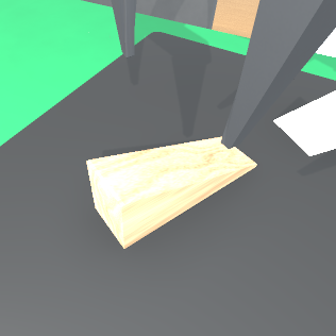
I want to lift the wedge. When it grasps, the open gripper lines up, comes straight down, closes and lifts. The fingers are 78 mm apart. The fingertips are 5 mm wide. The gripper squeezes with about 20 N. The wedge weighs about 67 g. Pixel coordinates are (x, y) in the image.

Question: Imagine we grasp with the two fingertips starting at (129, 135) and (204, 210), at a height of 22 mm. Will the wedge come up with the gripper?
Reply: Yes.
